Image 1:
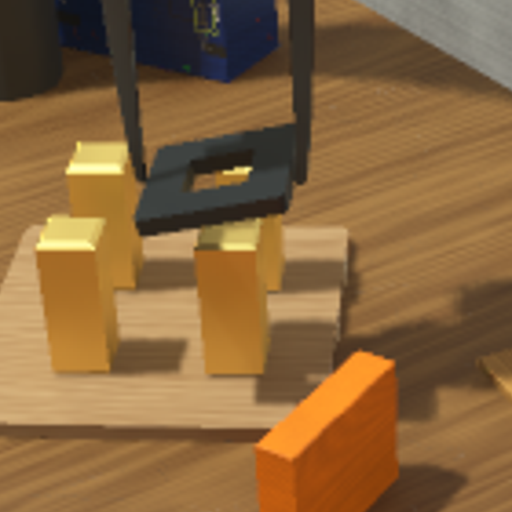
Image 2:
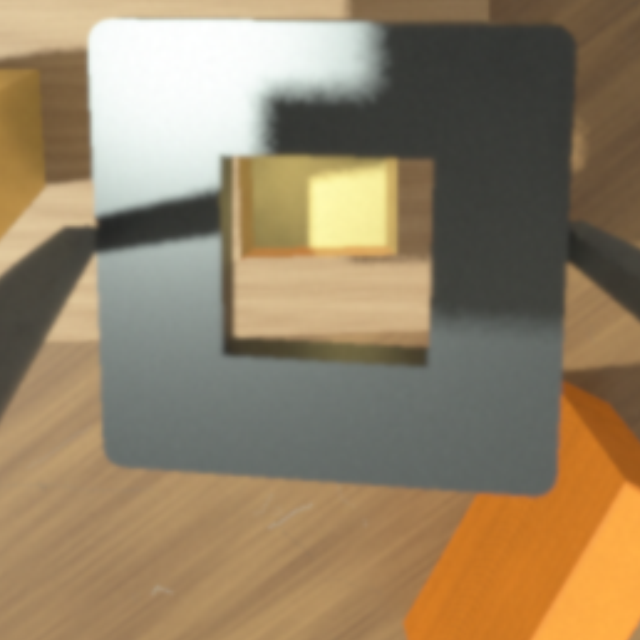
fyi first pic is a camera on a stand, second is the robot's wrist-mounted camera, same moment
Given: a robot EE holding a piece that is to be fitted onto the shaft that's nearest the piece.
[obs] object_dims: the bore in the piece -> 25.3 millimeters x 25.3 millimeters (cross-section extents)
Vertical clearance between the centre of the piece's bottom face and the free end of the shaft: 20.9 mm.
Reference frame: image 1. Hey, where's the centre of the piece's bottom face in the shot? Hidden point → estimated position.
(223, 187)
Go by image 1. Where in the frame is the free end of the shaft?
(227, 230)
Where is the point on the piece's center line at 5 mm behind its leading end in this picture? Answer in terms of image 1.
(219, 175)
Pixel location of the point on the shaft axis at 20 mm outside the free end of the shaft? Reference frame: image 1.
(224, 184)
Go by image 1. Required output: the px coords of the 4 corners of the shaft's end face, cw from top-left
(206, 217), (255, 217), (250, 243), (199, 243)
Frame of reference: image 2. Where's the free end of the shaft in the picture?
(319, 182)
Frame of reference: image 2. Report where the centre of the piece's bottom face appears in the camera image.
(331, 245)
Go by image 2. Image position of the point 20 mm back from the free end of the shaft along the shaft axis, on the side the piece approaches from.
(329, 212)
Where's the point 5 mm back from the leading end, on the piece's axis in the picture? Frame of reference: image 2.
(326, 256)
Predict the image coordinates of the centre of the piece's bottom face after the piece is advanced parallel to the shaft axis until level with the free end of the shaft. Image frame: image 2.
(320, 209)
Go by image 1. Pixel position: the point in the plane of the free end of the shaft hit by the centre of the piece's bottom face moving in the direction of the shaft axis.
(227, 235)
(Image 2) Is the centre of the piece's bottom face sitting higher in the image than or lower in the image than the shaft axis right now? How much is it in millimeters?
Lower, 4.0 mm
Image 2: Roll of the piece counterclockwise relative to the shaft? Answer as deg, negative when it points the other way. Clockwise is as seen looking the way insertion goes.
-1
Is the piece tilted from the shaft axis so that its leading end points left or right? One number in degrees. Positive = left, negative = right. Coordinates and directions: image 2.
-12
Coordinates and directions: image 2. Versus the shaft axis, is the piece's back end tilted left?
Yes
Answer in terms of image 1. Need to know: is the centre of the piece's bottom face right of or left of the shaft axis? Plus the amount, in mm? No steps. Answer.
Left, 0.4 mm
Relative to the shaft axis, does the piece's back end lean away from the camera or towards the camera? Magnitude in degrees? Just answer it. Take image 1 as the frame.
Away, 2 degrees
